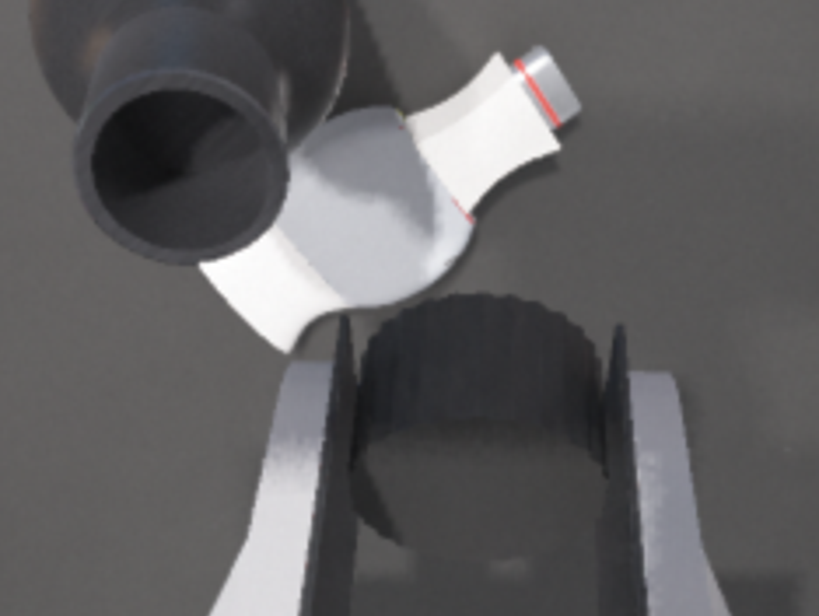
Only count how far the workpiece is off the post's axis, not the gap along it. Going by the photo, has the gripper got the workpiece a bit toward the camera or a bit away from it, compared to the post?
A bit away from the camera, 19.8 mm.
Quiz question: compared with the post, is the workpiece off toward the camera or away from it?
Away from it
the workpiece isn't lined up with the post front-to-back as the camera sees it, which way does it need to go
forward, toward the camera
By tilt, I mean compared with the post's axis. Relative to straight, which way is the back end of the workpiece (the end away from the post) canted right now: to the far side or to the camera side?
Far side
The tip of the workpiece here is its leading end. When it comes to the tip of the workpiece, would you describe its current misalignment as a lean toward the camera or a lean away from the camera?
Toward
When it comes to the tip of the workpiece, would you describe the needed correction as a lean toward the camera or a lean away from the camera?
Away
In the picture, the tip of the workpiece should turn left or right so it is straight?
left
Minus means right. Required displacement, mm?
20.1 mm
